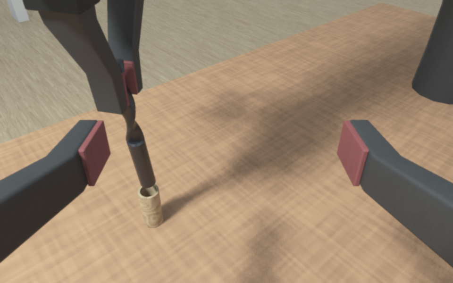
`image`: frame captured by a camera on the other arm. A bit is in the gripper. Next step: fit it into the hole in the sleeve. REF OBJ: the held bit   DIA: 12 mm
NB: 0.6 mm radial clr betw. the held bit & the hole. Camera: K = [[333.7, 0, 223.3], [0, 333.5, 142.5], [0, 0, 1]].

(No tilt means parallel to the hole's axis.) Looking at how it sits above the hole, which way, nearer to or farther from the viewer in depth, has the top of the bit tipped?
Toward the viewer
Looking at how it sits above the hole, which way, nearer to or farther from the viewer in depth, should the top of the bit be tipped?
Away from the viewer
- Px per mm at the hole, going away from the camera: 0.9
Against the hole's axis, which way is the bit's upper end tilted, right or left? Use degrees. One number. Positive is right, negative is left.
-4
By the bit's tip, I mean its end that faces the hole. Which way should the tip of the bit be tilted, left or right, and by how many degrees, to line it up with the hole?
Left, 4 degrees
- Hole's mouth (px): (148, 190)
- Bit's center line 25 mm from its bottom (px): (142, 161)
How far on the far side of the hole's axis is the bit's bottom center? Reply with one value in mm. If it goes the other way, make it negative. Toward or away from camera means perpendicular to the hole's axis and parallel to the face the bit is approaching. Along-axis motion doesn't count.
-1.4
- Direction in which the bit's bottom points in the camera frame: [0.01, 0.68, 0.73]
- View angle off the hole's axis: 44°
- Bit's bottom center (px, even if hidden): (148, 182)
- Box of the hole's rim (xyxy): [139, 184, 156, 196]
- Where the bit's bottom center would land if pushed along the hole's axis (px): (149, 191)
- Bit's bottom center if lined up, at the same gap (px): (146, 181)
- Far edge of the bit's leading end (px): (147, 177)
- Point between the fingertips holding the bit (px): (121, 98)
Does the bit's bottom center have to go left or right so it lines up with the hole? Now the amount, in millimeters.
1.0 mm left
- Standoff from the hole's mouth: 10.1 mm
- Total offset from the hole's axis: 1.7 mm
